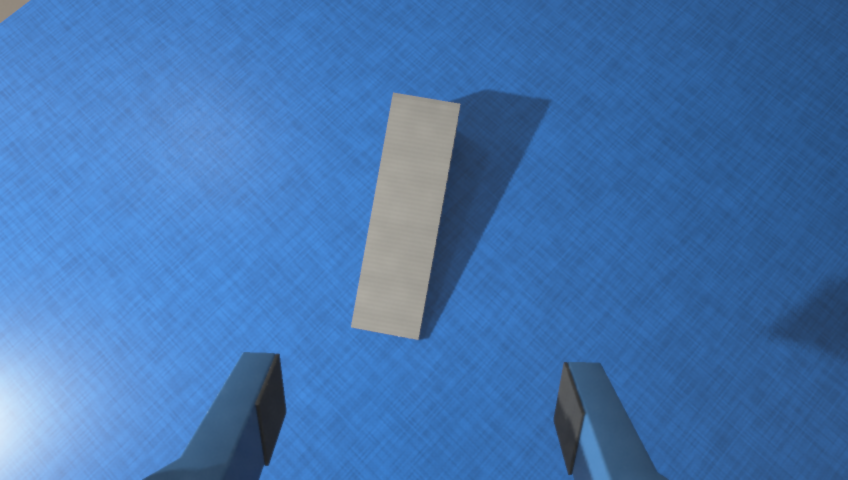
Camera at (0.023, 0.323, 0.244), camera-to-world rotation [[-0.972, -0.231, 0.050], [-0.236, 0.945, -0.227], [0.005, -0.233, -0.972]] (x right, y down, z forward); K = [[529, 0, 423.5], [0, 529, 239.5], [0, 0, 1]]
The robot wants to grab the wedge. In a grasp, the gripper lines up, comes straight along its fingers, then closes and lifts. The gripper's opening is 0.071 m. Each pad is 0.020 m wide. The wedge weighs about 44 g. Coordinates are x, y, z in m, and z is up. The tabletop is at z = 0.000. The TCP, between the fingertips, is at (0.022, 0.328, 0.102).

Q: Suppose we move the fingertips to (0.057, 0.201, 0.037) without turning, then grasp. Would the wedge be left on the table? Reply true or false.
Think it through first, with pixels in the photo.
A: Open fingertips: (329, 66) and (492, 70)
Their height above the table: 0.037 m
Way in: clear.
Between the pads: nothing. They close 0.008 m to the side of it.
Answer: true
